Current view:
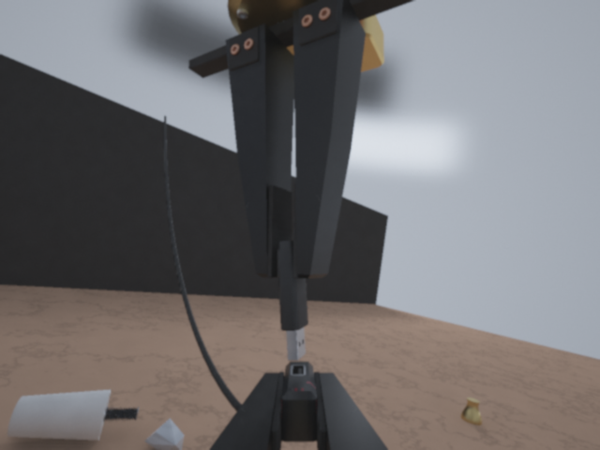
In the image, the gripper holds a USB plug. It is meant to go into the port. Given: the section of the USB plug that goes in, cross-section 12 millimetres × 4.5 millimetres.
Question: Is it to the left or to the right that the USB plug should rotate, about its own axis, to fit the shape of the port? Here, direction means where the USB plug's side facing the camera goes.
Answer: Right
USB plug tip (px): (297, 357)
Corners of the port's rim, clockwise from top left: (292, 365), (303, 365), (303, 374), (292, 374)
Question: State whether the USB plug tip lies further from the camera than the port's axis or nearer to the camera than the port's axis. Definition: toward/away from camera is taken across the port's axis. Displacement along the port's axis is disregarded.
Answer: Nearer
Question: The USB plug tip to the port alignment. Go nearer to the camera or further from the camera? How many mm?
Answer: 4.0 mm further
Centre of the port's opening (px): (298, 370)
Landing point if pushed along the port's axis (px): (297, 373)
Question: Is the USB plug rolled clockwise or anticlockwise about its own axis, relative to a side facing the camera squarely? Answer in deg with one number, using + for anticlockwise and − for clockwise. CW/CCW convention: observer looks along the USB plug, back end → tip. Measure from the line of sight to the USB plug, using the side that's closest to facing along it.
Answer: -17
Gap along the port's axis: 6.4 mm
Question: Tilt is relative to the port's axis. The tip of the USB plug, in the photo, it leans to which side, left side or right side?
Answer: right
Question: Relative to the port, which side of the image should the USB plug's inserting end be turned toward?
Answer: Left
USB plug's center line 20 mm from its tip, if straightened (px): (297, 308)
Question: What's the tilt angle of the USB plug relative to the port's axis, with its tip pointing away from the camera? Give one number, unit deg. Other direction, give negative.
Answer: -2
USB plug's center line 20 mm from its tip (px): (294, 308)
